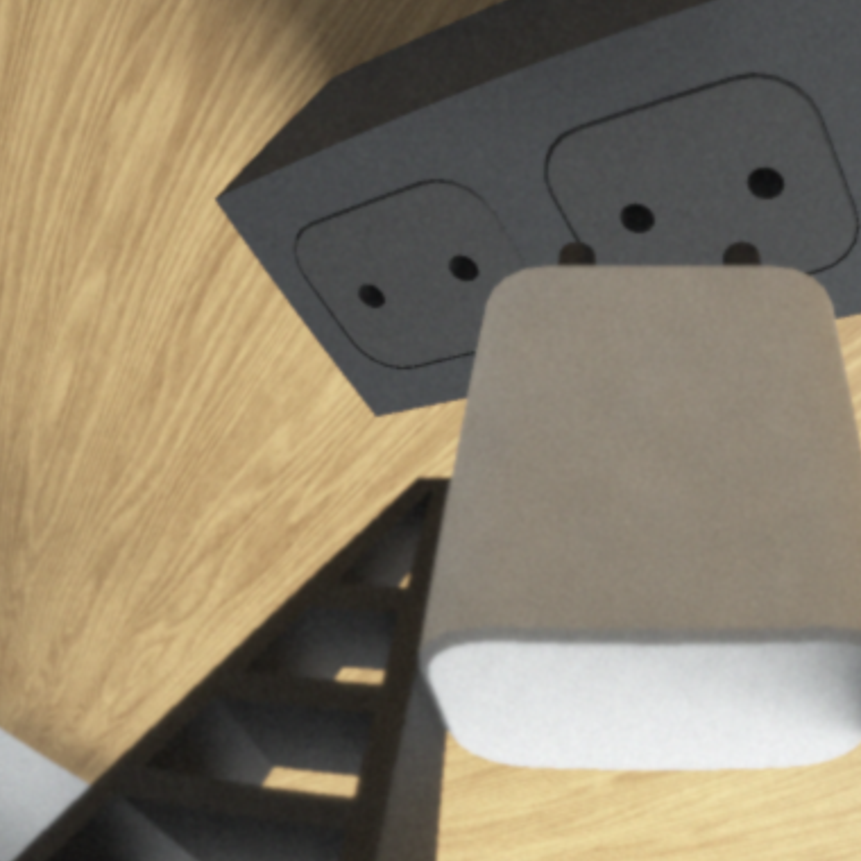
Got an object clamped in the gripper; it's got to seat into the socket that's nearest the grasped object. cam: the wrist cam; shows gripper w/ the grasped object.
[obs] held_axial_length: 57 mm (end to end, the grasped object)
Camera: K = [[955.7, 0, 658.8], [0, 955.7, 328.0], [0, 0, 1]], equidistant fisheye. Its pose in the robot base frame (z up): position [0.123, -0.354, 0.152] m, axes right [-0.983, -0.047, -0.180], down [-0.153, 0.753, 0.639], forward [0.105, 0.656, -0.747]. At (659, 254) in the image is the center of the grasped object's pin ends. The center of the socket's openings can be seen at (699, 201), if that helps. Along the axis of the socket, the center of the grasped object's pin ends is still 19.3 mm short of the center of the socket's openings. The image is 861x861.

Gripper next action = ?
Tilt the object's rear end 10° left, pivoting on its tip. Roll it 24° counterclockwise, as seen from its rear end. Shift the object 3.0 mm right and 4.2 mm away from the camera. Then guide it straight in.
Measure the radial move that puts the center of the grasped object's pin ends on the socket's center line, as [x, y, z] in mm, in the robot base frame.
[-2.3, 4.6, 0.0]
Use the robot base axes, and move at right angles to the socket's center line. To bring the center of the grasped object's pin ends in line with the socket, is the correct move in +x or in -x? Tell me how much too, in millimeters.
-x, 2.3 mm
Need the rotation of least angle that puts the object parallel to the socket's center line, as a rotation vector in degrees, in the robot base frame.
[0, 10, 0]
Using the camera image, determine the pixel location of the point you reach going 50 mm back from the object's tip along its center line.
(659, 633)
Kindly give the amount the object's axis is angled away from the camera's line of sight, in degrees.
36°
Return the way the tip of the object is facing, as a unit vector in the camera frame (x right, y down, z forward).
[0.00, -0.66, 0.76]
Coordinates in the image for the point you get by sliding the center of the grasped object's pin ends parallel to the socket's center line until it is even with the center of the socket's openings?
(685, 169)
